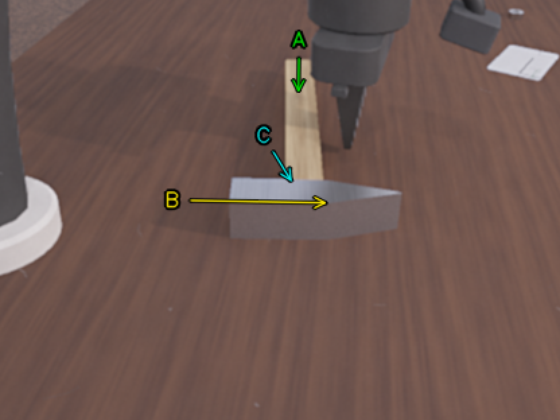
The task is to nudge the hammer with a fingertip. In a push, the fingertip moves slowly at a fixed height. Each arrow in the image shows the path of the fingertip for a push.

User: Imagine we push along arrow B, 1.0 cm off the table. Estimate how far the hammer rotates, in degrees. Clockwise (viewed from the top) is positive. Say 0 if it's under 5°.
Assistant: -8
